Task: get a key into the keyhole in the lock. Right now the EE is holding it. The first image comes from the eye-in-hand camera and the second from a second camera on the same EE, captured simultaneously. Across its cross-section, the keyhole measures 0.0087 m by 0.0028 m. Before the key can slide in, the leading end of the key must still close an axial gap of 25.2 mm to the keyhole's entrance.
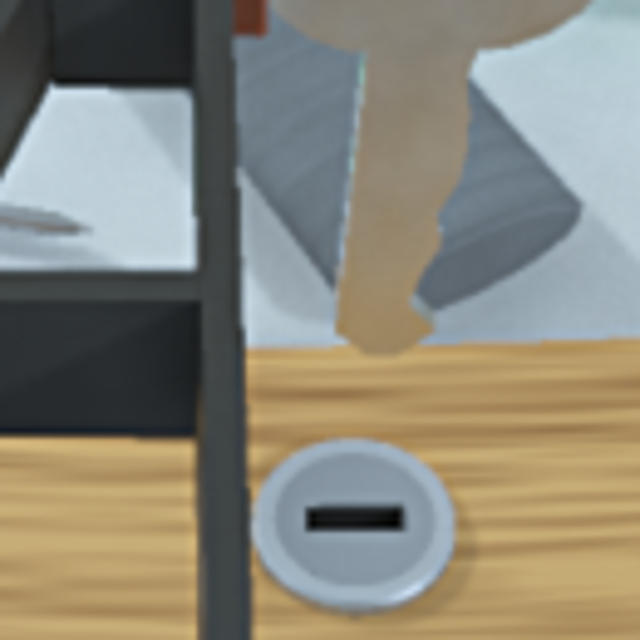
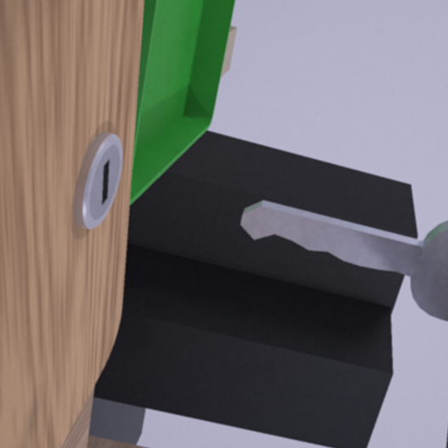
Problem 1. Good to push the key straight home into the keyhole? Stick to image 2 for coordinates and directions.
Yes. It's lined up and straight, so slide it straight in.
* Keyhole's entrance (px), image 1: (355, 518)
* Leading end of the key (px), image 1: (381, 345)
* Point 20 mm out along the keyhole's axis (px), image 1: (376, 385)
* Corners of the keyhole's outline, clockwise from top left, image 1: (304, 506), (404, 504), (406, 530), (305, 532)
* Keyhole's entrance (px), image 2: (105, 182)
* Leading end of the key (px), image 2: (242, 216)
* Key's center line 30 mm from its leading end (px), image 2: (397, 255)
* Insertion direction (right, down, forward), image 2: [-0.96, -0.25, -0.12]
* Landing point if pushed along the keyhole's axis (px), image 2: (105, 182)
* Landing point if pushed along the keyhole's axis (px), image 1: (355, 517)
